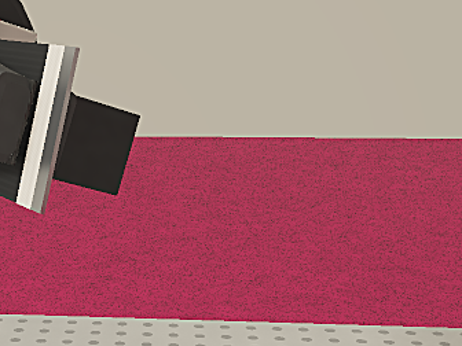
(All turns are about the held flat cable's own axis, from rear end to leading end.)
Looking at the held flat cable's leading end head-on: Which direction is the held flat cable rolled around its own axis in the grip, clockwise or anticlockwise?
anticlockwise
